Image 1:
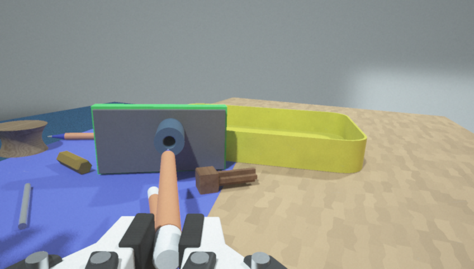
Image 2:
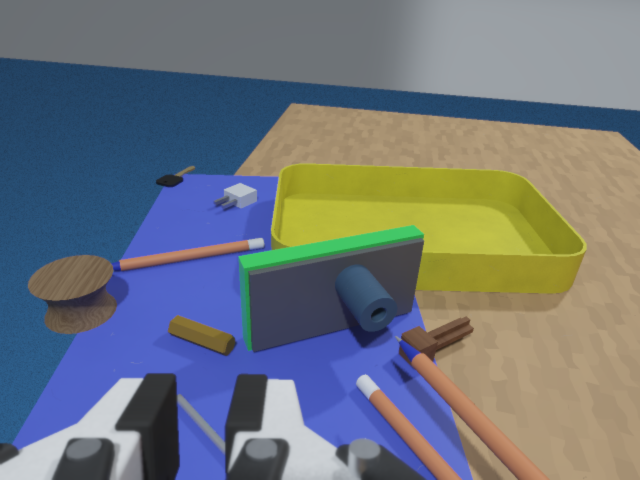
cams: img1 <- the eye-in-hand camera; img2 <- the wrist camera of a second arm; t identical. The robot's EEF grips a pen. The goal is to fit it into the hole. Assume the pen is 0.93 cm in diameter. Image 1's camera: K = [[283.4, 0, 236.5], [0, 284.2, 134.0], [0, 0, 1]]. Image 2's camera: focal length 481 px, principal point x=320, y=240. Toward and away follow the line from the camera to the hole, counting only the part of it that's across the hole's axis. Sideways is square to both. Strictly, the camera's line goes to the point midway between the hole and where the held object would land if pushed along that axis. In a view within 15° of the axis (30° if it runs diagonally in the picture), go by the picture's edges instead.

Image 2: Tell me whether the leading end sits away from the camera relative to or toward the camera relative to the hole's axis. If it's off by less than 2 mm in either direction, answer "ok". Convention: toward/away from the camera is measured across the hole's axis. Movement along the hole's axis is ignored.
ok
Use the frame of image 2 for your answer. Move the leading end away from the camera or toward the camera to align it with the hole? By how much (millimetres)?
Toward, 0.1 mm
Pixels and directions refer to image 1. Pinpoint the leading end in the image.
x=168, y=149
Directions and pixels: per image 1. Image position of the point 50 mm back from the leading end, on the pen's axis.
x=168, y=169
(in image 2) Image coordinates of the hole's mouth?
x=378, y=315
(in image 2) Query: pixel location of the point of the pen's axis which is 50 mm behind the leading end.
x=452, y=395
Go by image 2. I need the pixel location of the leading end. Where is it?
x=395, y=336
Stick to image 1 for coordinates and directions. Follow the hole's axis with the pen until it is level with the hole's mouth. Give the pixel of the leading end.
x=169, y=142
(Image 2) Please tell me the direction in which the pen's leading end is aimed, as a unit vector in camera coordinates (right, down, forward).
[-0.43, -0.41, 0.80]
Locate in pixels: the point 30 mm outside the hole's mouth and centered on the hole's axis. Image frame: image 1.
x=167, y=153
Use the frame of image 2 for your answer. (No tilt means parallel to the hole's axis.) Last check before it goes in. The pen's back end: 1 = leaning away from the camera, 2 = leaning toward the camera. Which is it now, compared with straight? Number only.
2
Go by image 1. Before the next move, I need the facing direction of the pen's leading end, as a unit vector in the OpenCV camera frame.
[-0.23, -0.19, 0.95]
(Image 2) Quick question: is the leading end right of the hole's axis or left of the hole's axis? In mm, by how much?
Left, 0.1 mm
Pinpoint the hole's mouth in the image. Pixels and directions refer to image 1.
x=169, y=142
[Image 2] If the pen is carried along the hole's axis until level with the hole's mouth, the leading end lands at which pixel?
x=378, y=315
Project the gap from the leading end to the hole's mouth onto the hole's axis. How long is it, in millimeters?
19.7 mm
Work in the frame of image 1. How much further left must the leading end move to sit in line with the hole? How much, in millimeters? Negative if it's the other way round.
0.0
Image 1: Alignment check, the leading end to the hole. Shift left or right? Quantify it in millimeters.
0.0 mm
